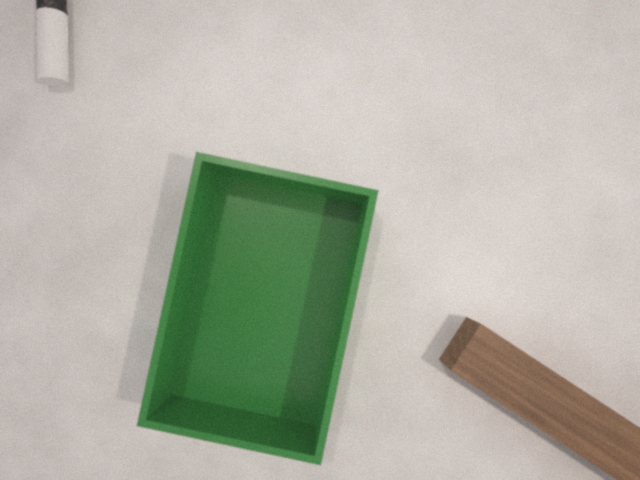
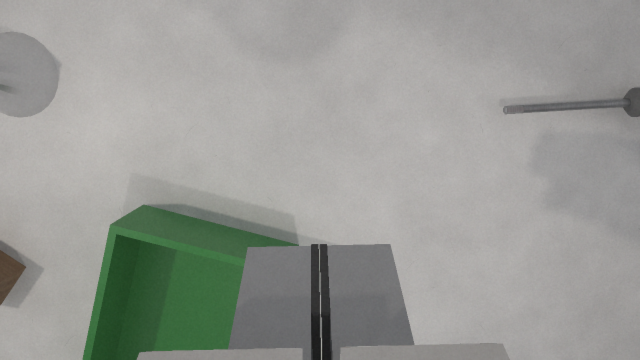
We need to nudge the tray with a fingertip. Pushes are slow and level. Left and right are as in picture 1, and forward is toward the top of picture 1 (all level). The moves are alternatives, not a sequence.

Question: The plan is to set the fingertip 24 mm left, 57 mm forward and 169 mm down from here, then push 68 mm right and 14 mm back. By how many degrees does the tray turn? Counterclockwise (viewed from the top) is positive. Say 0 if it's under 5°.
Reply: 32

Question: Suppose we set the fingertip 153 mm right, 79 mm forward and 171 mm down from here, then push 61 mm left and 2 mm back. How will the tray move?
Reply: It slides, and turns clockwise by about 5° (seen from above).

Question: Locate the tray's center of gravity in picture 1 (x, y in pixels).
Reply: [264, 301]

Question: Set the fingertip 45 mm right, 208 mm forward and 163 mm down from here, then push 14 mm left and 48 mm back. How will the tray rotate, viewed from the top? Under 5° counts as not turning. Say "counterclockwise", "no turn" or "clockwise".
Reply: counterclockwise

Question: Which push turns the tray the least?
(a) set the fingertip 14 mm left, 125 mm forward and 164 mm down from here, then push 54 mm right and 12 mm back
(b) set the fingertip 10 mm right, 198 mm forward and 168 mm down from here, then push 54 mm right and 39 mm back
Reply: (a)

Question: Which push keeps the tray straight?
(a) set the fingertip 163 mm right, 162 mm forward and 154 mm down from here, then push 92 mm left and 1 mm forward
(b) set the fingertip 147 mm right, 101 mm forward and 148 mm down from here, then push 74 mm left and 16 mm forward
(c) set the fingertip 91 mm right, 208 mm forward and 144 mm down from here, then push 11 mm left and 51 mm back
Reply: (c)

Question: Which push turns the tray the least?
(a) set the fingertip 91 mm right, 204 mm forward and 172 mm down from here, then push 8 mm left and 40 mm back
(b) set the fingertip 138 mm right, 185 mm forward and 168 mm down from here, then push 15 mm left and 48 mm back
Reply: (a)
